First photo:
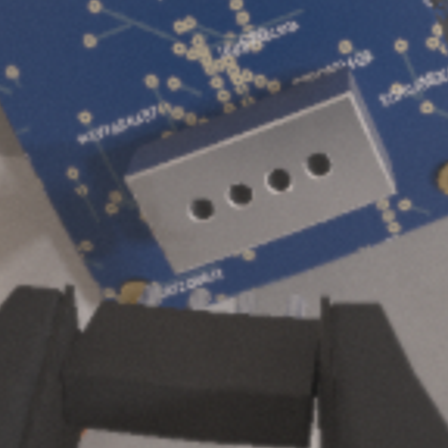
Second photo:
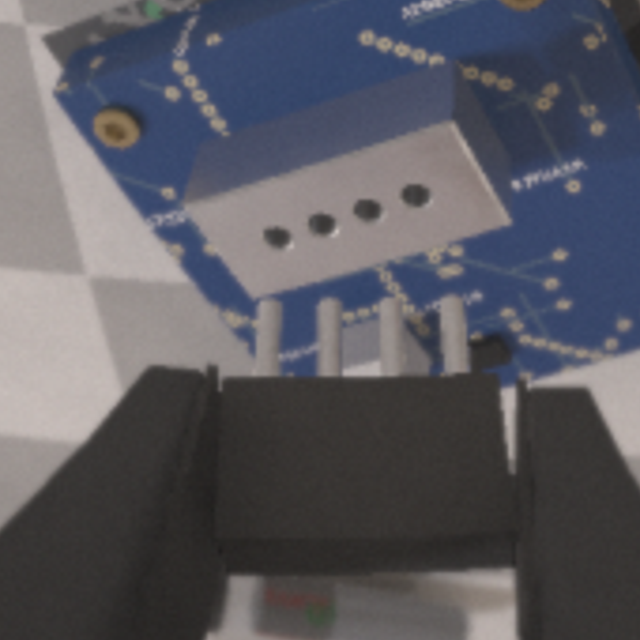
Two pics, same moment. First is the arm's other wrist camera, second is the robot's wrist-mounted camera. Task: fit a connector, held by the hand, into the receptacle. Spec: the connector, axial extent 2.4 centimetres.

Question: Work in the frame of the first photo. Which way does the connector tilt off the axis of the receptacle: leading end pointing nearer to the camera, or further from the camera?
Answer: Further

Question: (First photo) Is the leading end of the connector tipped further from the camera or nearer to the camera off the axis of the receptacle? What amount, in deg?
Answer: Further, 5.0 degrees

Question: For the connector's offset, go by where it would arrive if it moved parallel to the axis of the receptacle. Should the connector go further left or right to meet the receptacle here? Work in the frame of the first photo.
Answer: right

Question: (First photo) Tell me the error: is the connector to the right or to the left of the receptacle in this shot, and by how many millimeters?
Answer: To the left, 2.4 millimeters

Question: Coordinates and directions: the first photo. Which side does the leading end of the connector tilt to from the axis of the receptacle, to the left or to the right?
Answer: Right

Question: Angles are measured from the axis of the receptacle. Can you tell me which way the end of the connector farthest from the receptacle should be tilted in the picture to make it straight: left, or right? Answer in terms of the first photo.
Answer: Right

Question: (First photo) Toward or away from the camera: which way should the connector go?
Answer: Toward the camera

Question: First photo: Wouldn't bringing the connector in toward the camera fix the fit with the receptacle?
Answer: Yes

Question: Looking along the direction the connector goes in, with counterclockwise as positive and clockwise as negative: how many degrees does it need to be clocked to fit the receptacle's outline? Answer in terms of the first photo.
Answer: 24.7°

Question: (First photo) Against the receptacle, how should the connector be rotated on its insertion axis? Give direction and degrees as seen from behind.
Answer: Anticlockwise 24.7°
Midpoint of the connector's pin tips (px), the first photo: (224, 298)
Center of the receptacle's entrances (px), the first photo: (259, 188)
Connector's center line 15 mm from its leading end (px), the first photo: (200, 364)
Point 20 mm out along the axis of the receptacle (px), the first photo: (251, 270)
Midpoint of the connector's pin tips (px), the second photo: (360, 305)
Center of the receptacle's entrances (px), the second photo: (344, 219)
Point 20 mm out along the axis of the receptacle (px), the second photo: (326, 375)
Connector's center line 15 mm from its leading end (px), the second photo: (364, 456)
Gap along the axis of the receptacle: 16.6 mm
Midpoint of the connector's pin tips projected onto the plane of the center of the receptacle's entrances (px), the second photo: (373, 178)
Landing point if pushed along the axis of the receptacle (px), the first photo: (234, 228)

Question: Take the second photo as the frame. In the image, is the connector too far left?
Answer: No

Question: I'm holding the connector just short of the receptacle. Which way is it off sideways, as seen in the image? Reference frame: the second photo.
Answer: Right.

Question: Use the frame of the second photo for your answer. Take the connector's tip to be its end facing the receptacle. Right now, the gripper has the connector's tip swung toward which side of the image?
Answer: Left

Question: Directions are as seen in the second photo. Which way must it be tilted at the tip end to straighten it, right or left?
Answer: right
